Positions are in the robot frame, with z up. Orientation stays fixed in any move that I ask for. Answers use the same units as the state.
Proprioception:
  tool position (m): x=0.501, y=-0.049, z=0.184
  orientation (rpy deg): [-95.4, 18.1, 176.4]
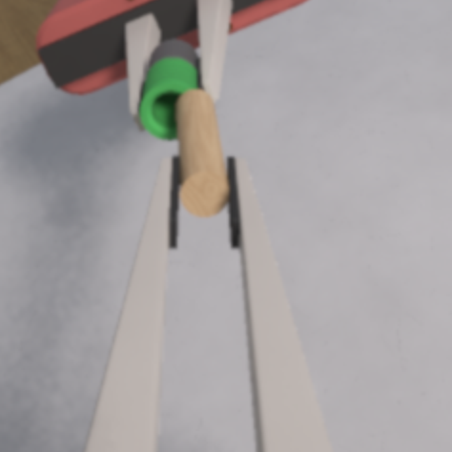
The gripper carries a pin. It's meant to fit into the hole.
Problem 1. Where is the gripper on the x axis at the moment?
0.501
